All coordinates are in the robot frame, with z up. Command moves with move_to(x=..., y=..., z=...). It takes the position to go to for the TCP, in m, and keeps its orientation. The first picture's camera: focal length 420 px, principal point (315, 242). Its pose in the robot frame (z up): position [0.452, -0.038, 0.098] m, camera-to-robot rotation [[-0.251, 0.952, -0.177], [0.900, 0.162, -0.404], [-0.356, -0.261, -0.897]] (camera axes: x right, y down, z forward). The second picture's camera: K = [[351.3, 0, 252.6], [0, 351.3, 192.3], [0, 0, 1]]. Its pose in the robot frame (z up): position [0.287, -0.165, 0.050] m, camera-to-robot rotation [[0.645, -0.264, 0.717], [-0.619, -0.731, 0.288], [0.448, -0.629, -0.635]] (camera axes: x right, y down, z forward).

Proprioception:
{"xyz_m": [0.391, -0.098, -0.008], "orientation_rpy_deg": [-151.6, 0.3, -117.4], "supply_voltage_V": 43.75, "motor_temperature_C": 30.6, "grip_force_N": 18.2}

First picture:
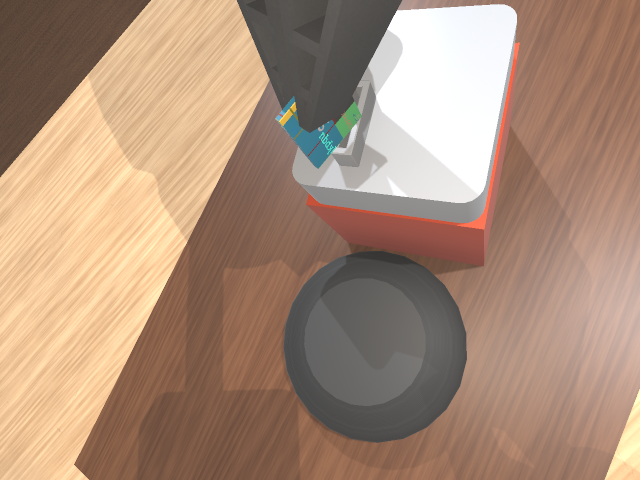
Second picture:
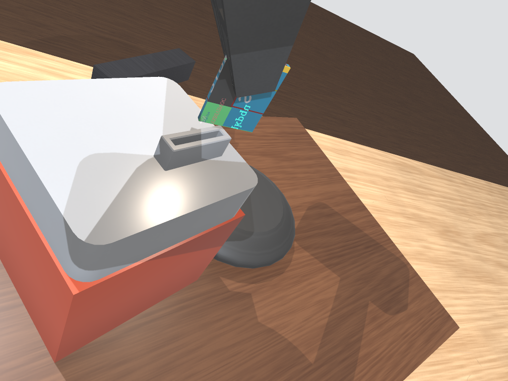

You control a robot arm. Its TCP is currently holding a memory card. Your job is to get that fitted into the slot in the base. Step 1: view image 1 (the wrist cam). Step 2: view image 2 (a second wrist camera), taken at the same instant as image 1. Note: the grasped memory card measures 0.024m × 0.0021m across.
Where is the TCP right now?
[0.391, -0.098, -0.008]
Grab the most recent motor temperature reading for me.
30.6 C
